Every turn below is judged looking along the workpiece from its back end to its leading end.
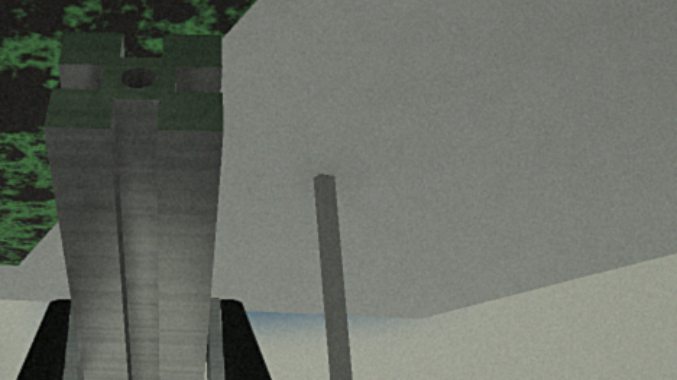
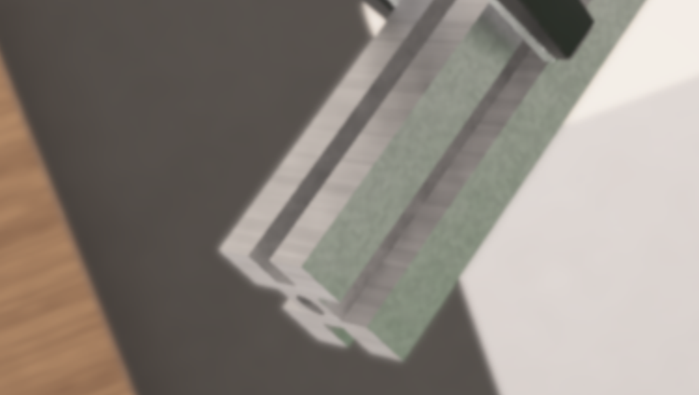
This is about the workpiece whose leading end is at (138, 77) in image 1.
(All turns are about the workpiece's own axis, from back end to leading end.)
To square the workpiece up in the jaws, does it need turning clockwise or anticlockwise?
Clockwise
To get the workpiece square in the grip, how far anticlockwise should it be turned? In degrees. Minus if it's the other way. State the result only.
-2
